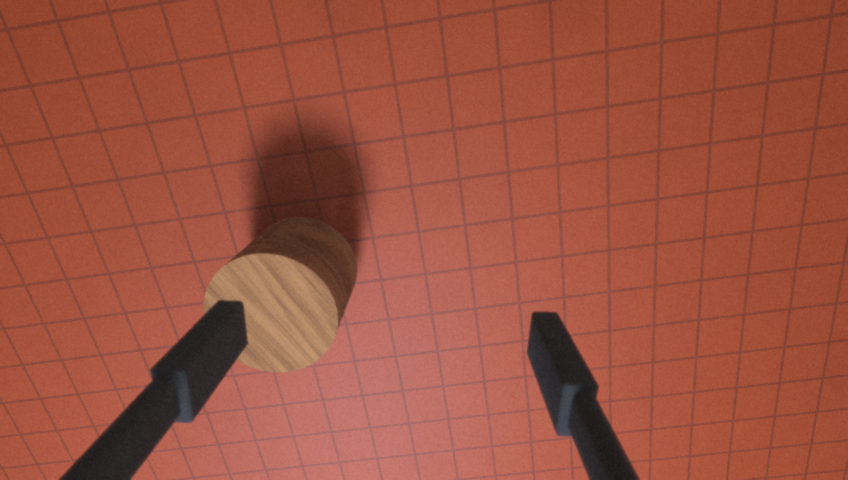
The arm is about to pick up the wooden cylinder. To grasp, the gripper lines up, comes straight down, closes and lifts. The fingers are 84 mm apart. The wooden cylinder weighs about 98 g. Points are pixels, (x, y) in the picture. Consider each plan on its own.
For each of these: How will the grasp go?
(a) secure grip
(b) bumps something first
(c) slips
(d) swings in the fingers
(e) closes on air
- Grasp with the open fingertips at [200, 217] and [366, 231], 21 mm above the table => c
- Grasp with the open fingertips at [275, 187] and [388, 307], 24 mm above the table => c
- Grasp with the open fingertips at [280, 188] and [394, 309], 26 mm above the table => c
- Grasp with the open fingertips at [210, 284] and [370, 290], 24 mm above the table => a
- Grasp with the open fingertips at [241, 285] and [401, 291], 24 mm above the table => b
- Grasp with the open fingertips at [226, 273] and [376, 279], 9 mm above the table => a
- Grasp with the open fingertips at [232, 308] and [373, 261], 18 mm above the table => a
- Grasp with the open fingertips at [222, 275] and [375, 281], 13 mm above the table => a
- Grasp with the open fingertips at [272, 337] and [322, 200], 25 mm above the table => a
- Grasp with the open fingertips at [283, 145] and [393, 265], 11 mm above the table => e
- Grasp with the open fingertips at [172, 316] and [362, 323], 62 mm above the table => e
